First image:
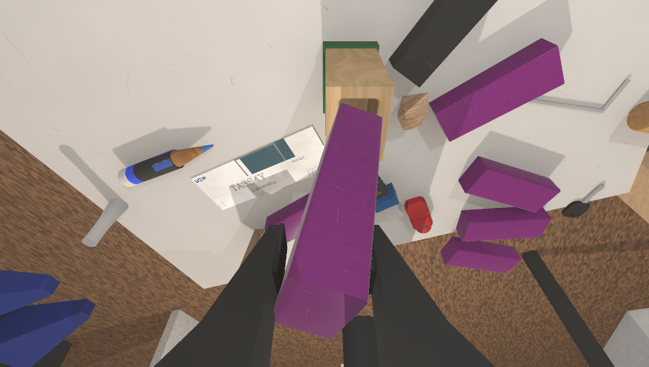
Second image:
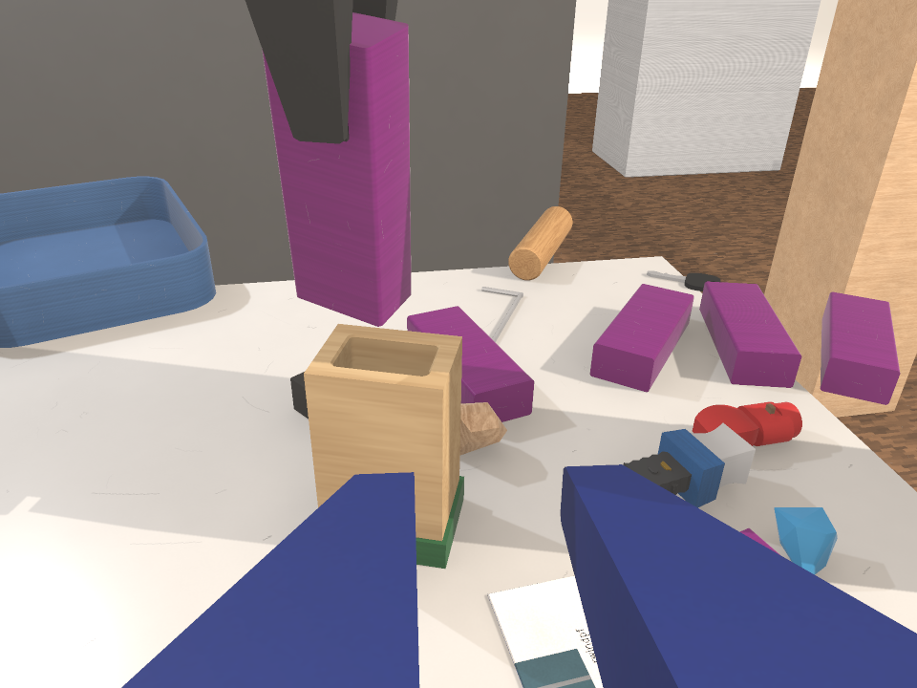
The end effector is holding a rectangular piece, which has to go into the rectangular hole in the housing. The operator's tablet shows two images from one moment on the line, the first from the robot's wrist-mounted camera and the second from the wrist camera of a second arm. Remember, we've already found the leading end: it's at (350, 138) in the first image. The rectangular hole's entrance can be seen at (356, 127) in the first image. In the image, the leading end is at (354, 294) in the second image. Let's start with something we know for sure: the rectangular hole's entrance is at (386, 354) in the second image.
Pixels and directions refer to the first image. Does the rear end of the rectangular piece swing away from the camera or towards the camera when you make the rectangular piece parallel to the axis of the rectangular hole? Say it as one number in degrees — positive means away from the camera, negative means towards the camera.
-1

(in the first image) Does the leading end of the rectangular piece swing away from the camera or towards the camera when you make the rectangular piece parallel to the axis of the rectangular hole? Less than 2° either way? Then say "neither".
neither

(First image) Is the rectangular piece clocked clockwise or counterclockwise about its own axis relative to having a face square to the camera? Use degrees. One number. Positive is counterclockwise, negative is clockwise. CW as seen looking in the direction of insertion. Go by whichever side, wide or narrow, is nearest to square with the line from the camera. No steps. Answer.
-9

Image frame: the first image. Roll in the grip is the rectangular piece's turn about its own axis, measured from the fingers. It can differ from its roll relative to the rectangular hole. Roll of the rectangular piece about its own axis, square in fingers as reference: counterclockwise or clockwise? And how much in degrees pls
clockwise, 16°

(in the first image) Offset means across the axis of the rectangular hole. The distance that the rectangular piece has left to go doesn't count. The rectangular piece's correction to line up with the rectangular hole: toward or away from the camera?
Away

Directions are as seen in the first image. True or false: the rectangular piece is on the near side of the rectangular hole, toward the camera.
True

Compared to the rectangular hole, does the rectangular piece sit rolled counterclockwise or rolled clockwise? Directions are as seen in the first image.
clockwise

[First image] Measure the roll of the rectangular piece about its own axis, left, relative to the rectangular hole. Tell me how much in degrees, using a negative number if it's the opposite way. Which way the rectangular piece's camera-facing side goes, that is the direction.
-16

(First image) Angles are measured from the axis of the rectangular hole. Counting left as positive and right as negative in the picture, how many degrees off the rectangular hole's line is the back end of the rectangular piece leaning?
11°

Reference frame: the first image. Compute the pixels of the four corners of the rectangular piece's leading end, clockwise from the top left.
(340, 102), (383, 117), (358, 168), (321, 155)

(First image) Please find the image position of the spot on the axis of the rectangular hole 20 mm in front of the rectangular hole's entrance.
(360, 146)

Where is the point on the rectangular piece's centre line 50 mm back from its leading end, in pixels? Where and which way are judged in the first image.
(333, 216)

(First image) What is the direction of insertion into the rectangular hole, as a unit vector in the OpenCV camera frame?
[0.00, -0.65, 0.76]

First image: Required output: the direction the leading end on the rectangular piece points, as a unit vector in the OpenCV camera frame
[0.19, -0.68, 0.71]

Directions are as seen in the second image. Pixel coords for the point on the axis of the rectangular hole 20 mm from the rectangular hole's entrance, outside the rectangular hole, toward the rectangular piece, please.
(384, 302)

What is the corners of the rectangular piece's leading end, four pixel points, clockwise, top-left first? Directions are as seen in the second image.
(294, 296), (330, 264), (413, 292), (380, 327)

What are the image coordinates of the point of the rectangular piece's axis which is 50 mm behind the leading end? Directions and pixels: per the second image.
(343, 152)

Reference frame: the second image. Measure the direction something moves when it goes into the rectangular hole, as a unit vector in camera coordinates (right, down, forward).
[-0.02, 0.86, 0.50]

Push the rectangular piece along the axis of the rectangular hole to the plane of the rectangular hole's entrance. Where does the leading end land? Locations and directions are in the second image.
(358, 360)

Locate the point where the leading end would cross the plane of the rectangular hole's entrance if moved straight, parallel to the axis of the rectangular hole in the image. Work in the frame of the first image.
(347, 113)

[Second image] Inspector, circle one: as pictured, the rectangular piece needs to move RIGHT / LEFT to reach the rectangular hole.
Right

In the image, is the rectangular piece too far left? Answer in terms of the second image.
Yes
